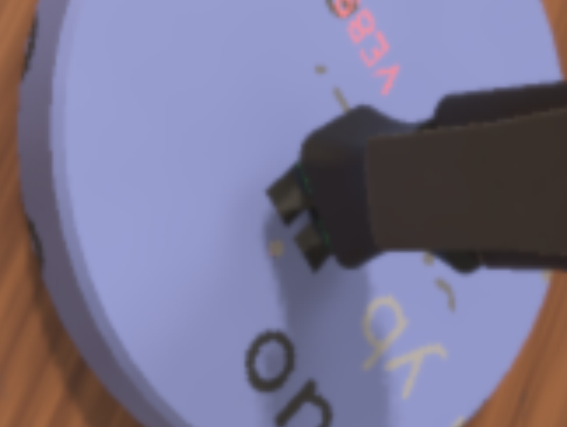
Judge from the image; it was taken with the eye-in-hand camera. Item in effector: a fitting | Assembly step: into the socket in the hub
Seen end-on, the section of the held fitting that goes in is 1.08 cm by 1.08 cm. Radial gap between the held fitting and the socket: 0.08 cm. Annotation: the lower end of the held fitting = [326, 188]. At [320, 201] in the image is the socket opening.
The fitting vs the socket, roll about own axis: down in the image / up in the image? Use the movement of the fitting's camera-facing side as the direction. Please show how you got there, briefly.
Across its tip, its midline runs from [316, 158] to [337, 217]
Matched to the socket, that would run from [311, 162] to [341, 214]
So it's rolled about 12° up in the image
So: Up
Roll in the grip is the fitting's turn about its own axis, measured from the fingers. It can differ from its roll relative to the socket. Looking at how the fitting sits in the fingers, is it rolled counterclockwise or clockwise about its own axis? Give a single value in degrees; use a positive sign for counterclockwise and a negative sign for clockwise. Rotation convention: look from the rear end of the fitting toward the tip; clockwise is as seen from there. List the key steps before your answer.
Across its tip, its midline runs from [316, 158] to [337, 217]
Square in the fingers, that would run from [323, 155] to [329, 220]
So it's rolled about 19° counterclockwise
So: 19
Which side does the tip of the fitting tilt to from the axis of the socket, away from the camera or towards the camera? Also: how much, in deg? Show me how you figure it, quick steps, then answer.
If it were straight, the fitting would be seen about 43° from end-on
It's seen about 42° from end-on
Its rear end leans 43 - 42 = 1° towards the camera, so its tip points away from the camera
So: 1° away
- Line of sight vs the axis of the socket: 43°
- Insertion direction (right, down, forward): [-0.51, 0.00, 0.86]
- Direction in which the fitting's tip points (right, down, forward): [-0.49, -0.01, 0.87]
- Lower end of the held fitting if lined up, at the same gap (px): [334, 201]
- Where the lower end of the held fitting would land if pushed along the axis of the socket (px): [313, 189]
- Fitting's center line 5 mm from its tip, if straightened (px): [357, 186]
